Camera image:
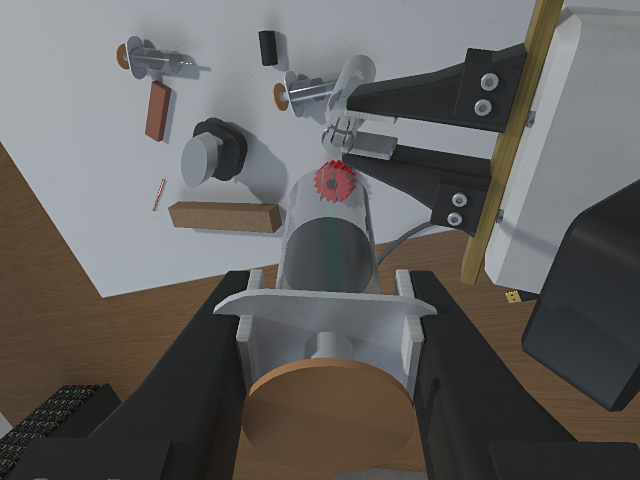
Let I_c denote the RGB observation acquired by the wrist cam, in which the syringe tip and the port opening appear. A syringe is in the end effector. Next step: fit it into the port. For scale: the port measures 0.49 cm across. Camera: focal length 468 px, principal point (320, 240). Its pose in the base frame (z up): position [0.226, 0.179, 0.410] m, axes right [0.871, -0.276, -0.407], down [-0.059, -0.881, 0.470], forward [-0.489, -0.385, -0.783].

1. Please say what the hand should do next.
Tilt the syringe's tail end 7° to the left and 2° further from the camera, pivoting on its leading end. Then push it straight in.
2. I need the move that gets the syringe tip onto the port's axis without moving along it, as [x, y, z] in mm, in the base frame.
[0.0, 0.0, 0.0]
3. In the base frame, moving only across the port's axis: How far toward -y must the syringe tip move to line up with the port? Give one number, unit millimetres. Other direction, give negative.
0.0
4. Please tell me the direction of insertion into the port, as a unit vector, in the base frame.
[-0.24, 0.13, -0.96]
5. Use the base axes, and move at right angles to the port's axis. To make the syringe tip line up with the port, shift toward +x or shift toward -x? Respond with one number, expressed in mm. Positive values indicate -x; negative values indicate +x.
0.0
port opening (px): (337, 141)
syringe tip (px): (328, 169)
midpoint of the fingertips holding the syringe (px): (329, 303)
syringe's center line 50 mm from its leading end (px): (328, 268)
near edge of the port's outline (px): (339, 134)
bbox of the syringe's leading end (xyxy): [322, 164, 334, 175]
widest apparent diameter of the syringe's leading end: 12 px
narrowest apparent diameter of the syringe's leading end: 11 px
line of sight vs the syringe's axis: 25°
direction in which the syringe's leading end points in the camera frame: [0.02, -0.55, 0.83]
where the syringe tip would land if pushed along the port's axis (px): (337, 141)
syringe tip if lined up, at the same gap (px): (328, 169)
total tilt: 8°
